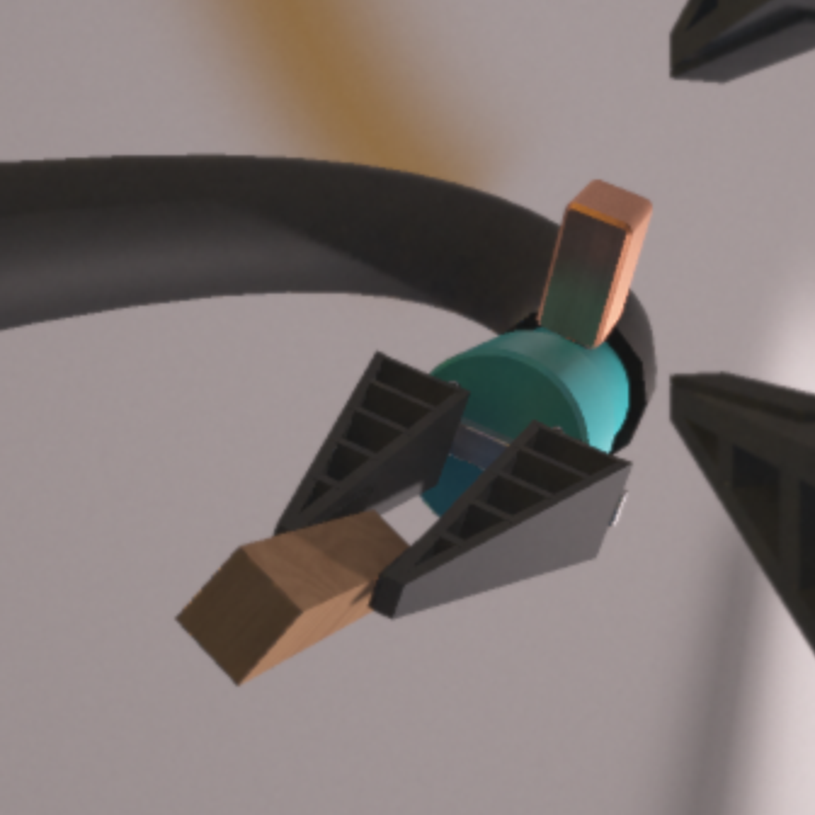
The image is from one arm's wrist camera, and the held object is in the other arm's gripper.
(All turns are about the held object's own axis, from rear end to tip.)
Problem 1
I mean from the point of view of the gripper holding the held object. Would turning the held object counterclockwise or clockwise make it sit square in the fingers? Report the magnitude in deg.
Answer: 18° clockwise

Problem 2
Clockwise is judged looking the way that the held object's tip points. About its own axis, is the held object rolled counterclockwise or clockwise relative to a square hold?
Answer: Counterclockwise

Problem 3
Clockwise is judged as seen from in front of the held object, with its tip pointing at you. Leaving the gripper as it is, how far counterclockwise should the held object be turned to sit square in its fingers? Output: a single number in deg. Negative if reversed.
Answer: 18
